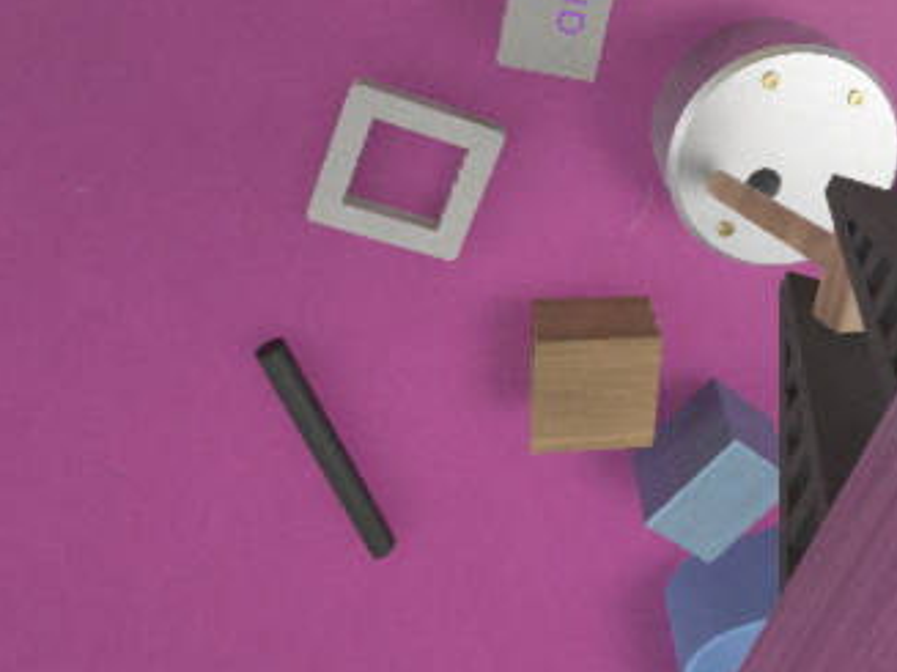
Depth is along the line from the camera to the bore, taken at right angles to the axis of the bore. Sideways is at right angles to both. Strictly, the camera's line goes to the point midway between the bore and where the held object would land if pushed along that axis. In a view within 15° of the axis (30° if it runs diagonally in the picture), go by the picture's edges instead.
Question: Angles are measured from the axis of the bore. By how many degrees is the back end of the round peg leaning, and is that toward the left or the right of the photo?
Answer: 17.0°, toward the right.
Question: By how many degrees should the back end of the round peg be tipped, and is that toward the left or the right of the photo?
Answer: 17.0°, toward the left.
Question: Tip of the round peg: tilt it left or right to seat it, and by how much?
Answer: Right by 17.0°
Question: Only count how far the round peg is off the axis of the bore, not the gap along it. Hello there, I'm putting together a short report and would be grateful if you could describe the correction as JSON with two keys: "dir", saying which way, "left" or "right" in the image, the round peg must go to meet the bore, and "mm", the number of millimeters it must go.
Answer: {"dir": "right", "mm": 9.3}
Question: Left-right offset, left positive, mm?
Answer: 9.3 mm
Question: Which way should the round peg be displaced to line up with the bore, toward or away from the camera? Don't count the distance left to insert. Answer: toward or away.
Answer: away
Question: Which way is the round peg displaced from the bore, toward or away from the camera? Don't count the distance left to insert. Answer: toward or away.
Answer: toward
